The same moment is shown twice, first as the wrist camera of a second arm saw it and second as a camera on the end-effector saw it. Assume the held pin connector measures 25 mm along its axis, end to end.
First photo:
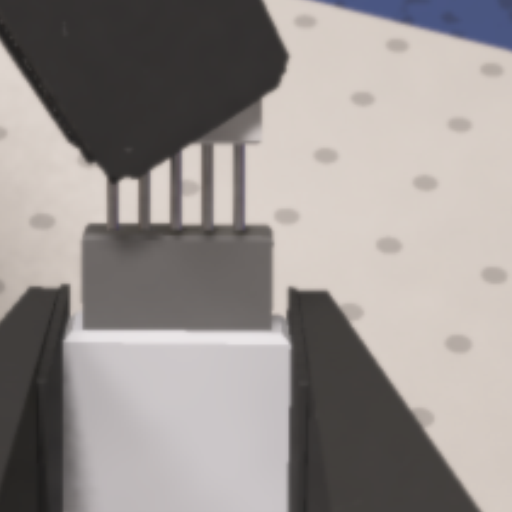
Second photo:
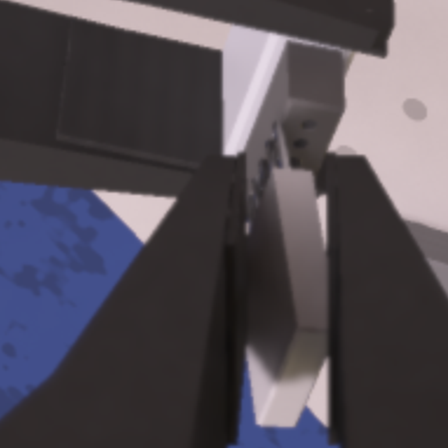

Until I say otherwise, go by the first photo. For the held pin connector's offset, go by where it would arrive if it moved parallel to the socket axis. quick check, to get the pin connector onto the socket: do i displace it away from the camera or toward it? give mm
away from the camera, 3 mm
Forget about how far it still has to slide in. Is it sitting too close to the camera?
Yes
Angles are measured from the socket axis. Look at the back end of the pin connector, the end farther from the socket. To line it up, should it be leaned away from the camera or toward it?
Toward it
